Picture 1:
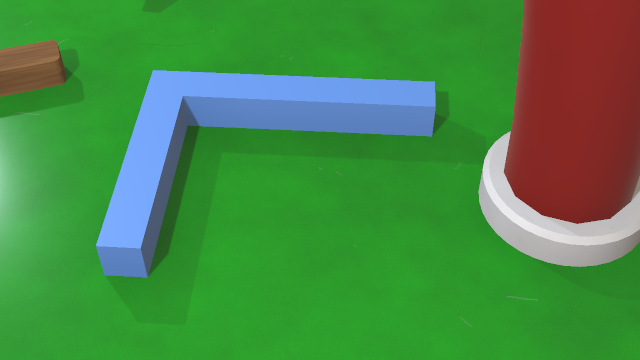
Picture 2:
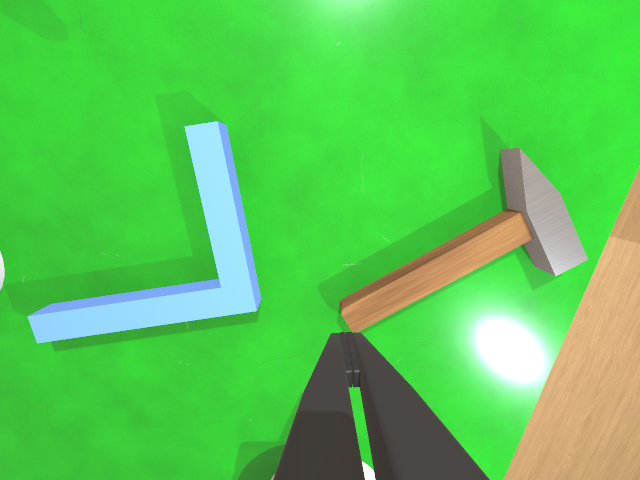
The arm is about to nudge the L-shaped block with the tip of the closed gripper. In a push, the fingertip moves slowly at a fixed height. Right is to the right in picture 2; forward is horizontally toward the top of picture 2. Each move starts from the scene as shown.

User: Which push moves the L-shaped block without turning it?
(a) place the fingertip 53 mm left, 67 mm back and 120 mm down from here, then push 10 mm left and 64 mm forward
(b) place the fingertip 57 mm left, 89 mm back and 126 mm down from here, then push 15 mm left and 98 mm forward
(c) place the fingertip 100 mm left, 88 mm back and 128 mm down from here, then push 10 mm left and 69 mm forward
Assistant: (c)

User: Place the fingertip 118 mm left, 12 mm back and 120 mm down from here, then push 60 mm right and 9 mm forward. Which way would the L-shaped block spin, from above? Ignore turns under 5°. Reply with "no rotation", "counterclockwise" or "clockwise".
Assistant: no rotation

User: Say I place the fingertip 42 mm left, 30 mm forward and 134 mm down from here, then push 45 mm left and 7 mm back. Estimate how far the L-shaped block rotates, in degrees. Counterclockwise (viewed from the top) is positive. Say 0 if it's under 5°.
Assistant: 8
